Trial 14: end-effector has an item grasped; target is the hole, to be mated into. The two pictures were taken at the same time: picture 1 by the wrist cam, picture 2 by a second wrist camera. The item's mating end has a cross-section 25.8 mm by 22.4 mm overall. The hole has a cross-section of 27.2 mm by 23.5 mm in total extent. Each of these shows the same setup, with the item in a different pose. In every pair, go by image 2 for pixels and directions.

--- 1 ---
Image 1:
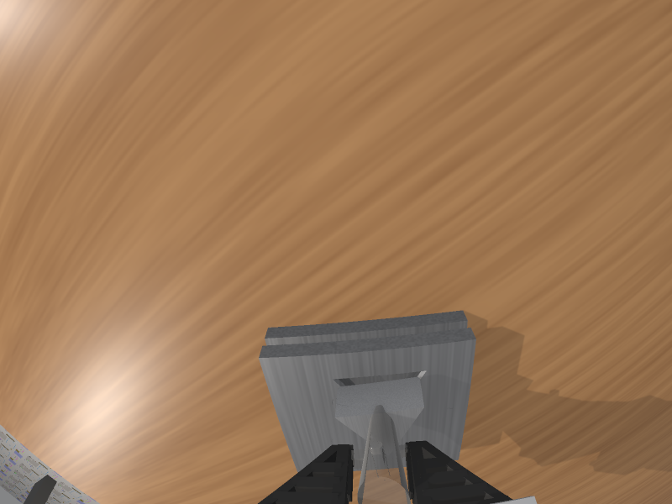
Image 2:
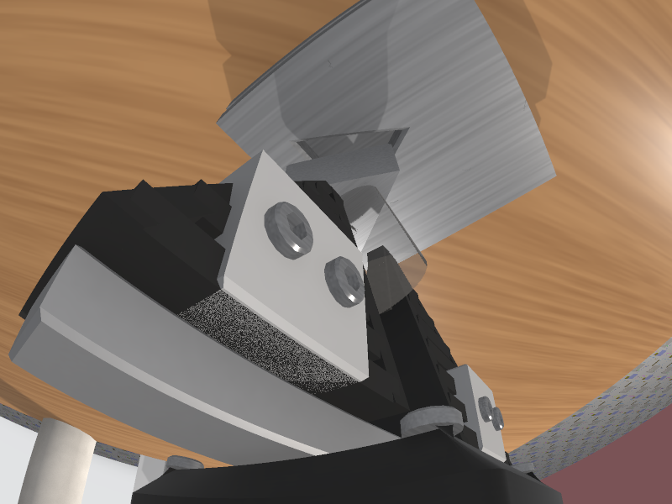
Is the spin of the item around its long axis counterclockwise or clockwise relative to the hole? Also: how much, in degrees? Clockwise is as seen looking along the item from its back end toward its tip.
5 degrees counterclockwise

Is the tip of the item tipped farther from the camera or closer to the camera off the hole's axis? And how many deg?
2 degrees closer

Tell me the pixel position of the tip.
[344, 177]

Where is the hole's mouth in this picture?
[352, 163]

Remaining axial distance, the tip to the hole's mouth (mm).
4.1 mm

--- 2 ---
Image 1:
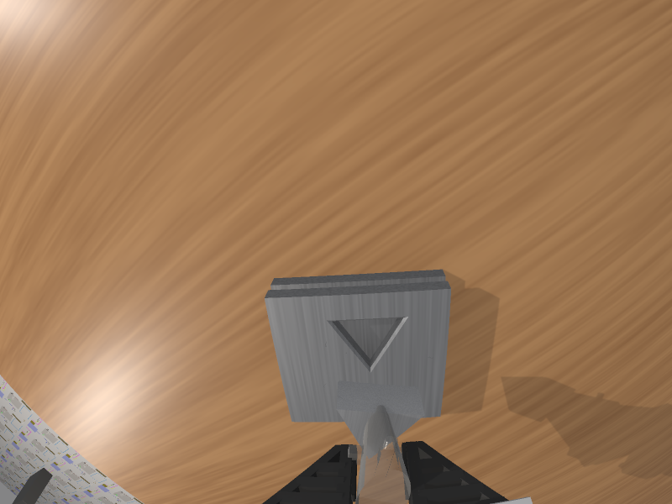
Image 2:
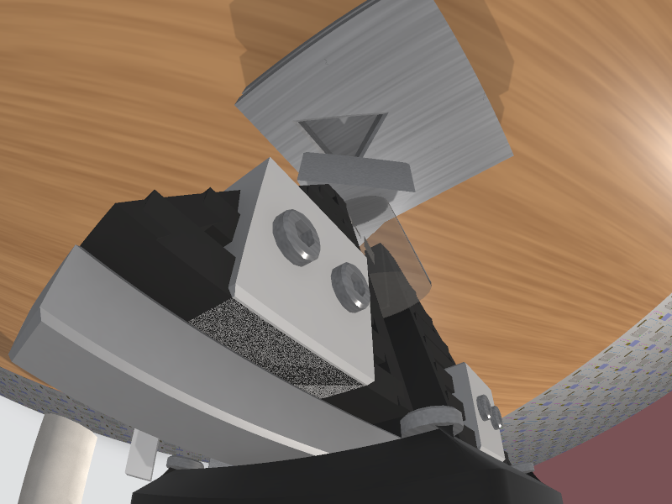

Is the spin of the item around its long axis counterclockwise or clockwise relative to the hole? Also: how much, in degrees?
11 degrees clockwise

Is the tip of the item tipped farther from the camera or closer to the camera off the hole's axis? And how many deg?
1 degree farther

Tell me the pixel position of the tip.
[353, 180]

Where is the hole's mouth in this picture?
[342, 140]

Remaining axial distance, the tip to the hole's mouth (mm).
29.7 mm

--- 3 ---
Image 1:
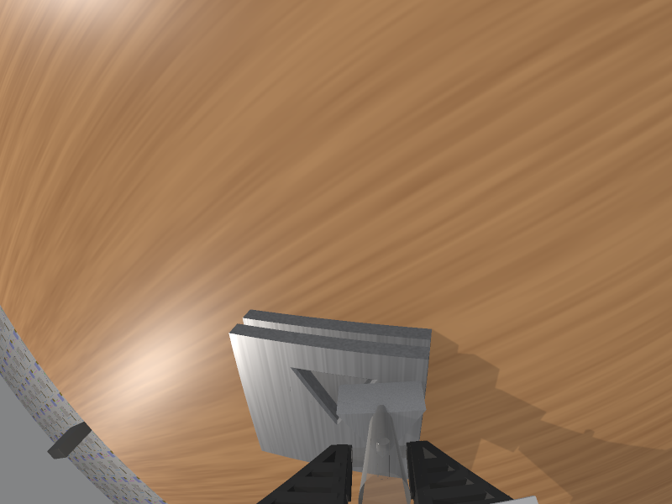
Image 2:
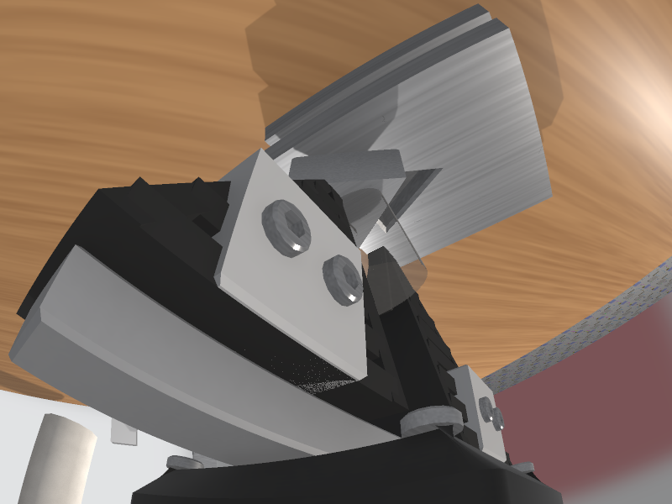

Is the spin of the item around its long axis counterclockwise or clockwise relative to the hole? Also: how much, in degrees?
2 degrees counterclockwise

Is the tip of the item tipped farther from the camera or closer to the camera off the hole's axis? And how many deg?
12 degrees farther

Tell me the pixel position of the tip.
[347, 176]

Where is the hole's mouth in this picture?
[388, 195]

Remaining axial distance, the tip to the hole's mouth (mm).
3.7 mm

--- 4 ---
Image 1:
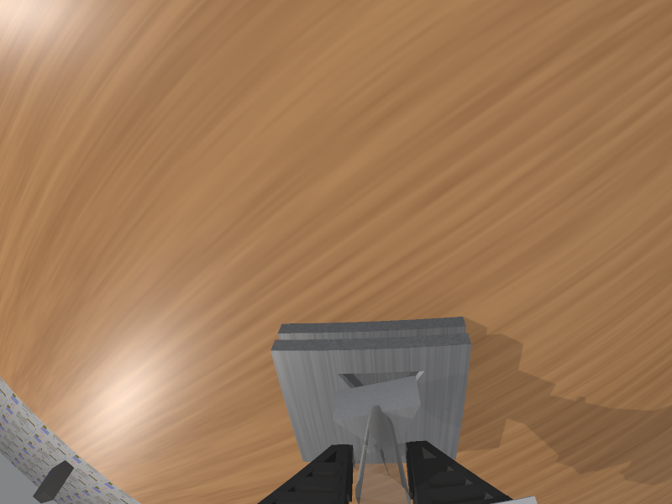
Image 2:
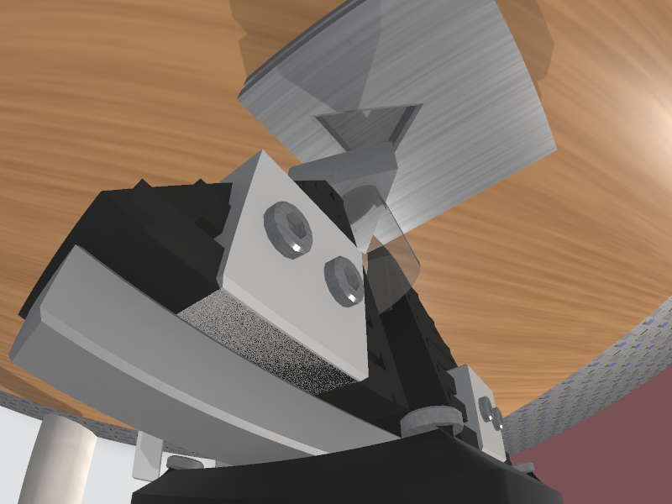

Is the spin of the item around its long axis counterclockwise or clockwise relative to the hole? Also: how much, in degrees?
10 degrees counterclockwise

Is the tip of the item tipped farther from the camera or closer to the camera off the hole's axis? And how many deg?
2 degrees farther

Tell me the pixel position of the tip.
[347, 176]

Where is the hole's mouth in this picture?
[368, 137]

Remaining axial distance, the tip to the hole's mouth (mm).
12.0 mm
